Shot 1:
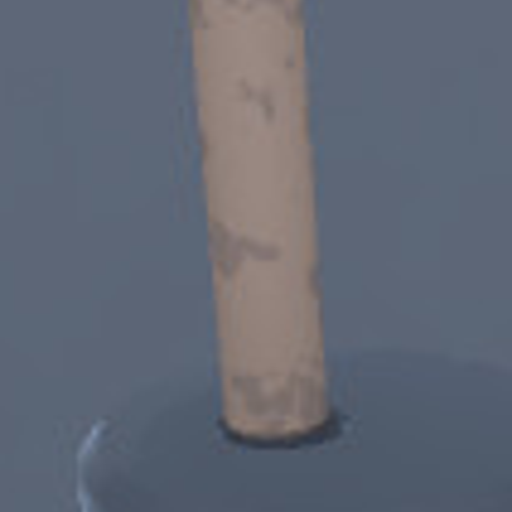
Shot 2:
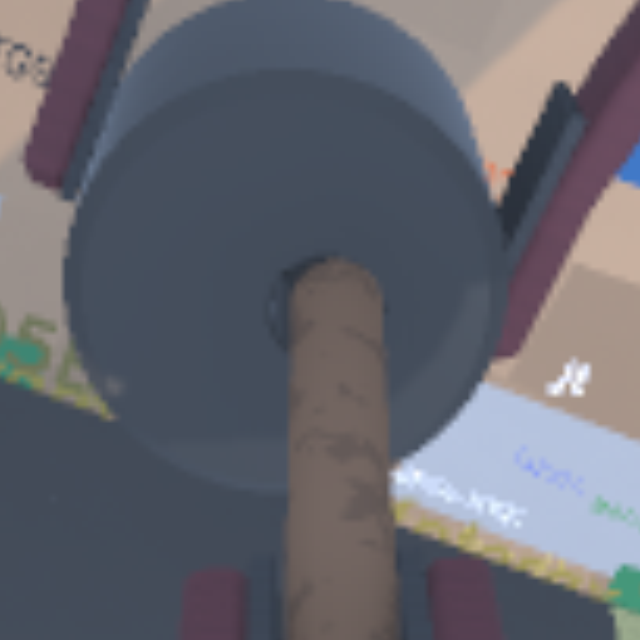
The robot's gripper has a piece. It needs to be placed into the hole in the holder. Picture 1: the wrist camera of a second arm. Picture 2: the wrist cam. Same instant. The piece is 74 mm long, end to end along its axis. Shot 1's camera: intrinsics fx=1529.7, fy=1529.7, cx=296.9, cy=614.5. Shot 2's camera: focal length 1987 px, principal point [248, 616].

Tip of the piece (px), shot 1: [277, 426]
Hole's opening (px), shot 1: [282, 424]
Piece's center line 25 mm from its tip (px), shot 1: [251, 82]
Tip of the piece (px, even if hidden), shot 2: [336, 298]
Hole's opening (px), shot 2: [325, 311]
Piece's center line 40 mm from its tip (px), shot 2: [341, 548]
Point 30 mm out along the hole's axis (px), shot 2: [332, 454]
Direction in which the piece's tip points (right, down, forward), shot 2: [0.03, -0.58, 0.81]
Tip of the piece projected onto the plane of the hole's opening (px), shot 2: [336, 296]
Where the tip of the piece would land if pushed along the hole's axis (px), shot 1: [277, 432]

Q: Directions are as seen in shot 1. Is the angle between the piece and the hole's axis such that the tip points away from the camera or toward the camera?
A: Toward

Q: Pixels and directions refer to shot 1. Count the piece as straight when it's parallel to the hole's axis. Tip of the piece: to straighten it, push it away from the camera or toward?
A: Away

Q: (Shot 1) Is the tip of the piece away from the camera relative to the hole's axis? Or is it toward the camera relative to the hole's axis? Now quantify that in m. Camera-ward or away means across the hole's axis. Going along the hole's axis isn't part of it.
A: Toward, 0.0017 m

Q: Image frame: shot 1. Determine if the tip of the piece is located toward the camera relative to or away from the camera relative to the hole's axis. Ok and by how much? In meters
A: Toward, 0.0017 m
